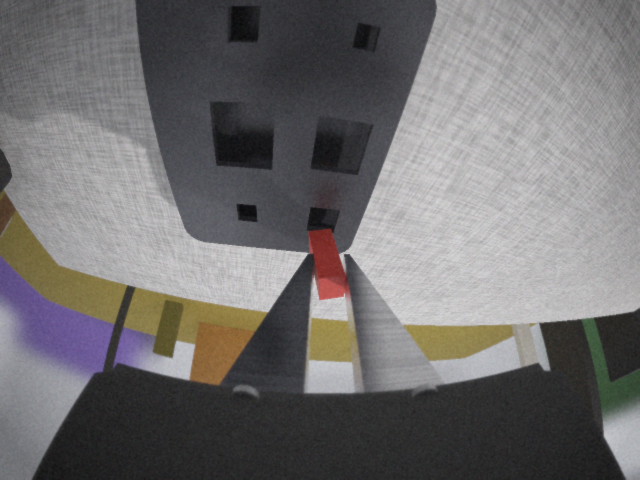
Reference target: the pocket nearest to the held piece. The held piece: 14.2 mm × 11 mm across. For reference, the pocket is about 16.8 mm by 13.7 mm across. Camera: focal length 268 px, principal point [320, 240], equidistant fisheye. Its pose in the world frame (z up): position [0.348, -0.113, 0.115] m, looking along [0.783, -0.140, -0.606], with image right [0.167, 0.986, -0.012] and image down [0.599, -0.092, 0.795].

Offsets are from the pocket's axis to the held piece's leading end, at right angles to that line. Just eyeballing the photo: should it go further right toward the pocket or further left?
It should go further right.
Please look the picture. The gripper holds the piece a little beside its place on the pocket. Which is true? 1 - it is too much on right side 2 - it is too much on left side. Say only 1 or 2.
2
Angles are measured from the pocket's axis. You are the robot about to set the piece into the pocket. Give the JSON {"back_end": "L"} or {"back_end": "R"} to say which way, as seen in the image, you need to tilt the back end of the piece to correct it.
{"back_end": "L"}
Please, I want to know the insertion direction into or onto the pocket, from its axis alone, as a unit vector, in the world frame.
[0.00, 0.00, -1.00]
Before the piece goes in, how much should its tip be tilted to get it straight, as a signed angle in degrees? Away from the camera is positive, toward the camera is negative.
-14°
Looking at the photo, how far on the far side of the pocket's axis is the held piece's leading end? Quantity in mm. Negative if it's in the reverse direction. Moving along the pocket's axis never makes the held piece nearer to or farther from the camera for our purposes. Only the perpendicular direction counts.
12.4
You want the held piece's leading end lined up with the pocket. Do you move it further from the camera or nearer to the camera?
Nearer
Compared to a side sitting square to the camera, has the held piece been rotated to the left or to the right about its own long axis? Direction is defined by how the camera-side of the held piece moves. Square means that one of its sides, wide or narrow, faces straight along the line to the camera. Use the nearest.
Right
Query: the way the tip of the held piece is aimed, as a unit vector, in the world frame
[0.20, -0.21, -0.96]
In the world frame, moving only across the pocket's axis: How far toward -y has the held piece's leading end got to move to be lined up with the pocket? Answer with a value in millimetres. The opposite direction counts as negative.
-3.4
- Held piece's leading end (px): [319, 240]
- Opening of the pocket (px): [322, 220]
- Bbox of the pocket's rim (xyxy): [306, 206, 340, 233]
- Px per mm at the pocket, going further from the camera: 1.4
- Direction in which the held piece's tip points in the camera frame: [-0.16, -0.62, 0.76]
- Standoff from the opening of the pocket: 2.6 mm
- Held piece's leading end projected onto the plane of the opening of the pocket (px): [319, 236]
